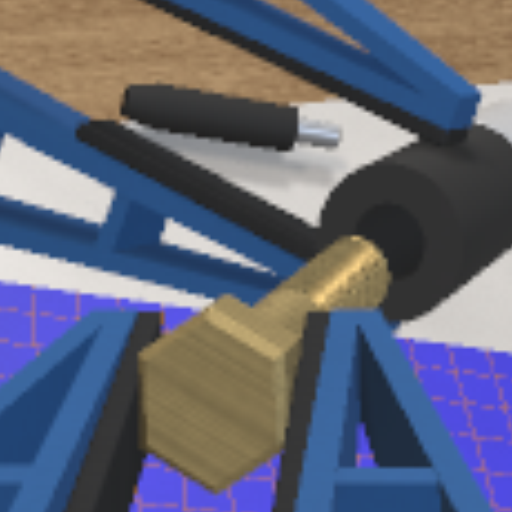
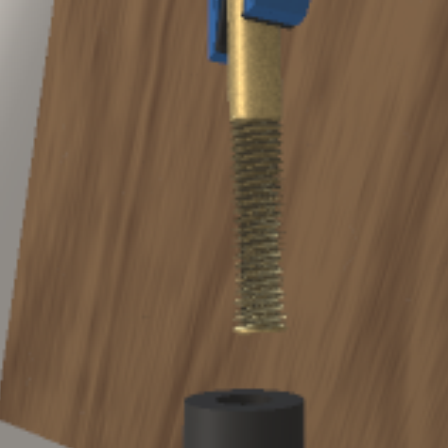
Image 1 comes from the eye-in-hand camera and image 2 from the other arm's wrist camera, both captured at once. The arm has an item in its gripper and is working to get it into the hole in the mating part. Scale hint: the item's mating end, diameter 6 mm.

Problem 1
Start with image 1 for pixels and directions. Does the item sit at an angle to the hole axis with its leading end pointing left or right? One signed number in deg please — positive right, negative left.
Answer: -5
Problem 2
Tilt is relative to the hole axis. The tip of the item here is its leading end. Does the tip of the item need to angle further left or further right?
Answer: Further right
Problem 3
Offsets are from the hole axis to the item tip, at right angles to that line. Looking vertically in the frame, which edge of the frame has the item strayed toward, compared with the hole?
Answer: The bottom edge
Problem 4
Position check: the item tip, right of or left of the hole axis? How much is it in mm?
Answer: Left, 1 mm
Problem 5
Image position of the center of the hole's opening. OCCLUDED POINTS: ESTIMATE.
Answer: x=388, y=242
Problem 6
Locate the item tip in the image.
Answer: x=354, y=275
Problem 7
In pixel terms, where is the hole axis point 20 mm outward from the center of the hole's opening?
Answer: x=314, y=288
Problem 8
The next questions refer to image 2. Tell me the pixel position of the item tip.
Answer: x=260, y=331
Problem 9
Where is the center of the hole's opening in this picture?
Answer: x=244, y=399
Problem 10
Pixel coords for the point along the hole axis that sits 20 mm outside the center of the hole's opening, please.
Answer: x=247, y=209
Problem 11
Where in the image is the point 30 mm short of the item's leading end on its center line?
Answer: x=254, y=53
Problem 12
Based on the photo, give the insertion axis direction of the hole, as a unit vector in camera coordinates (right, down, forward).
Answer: [-0.01, 0.99, -0.13]
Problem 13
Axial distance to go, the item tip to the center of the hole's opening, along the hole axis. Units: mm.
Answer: 7 mm
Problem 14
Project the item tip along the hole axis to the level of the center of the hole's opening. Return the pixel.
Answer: x=259, y=400
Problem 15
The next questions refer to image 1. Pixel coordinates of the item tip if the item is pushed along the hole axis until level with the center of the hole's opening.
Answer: x=379, y=259
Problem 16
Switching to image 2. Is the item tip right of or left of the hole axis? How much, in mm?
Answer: Right, 2 mm
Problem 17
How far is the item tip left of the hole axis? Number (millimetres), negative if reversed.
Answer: -2
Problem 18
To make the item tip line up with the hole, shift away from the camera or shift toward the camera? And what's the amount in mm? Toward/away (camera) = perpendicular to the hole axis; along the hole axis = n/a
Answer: 0 mm
